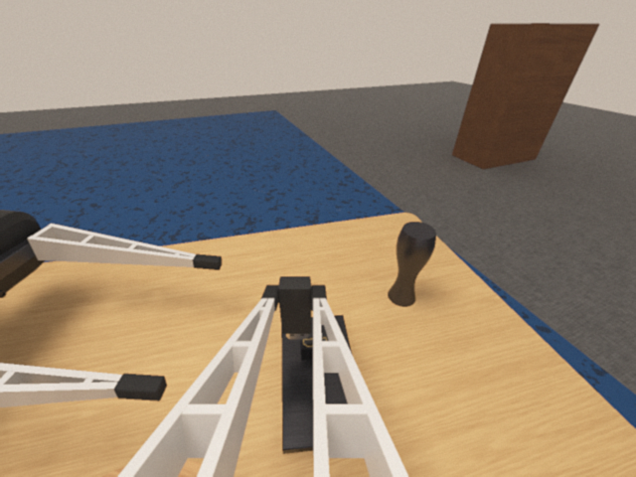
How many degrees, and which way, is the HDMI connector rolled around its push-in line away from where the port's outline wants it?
5° clockwise.
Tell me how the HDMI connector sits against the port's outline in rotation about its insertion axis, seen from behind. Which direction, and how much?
Clockwise, 5 degrees
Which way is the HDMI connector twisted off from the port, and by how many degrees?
Clockwise, 5°
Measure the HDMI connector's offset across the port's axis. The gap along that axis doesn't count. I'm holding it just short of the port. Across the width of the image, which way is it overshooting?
To the left.
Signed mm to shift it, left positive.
-11.1 mm
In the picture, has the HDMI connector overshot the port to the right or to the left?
It has overshot to the left.
